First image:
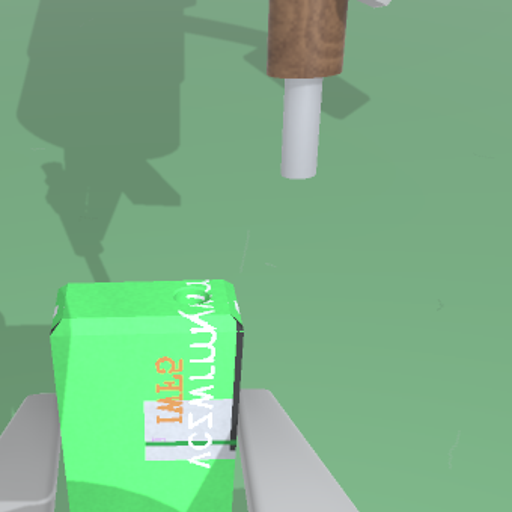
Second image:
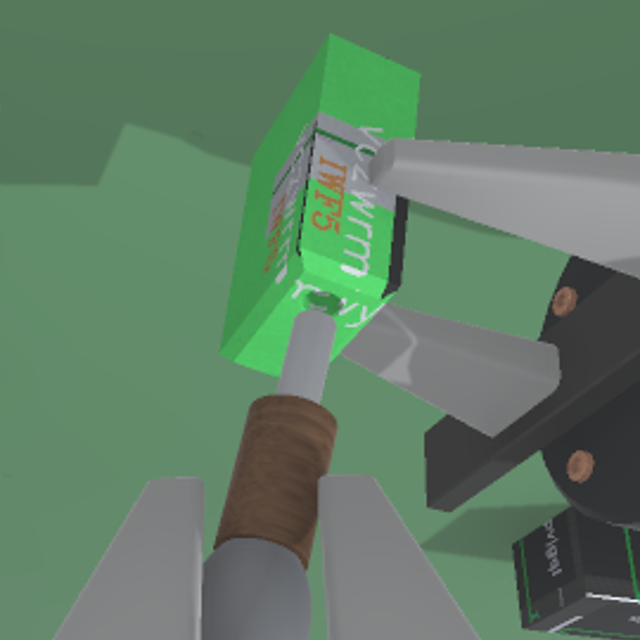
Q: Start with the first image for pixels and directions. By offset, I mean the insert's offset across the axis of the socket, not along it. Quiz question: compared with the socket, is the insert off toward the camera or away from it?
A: Away from it
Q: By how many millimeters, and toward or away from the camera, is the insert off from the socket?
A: 8.3 mm away from the camera.
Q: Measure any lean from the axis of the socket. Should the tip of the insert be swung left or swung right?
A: It should be swung left.
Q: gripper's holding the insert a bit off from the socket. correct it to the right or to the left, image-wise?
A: to the left
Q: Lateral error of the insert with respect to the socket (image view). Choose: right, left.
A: Right
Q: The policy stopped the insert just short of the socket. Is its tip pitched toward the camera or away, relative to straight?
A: Its tip is pitched toward the camera.
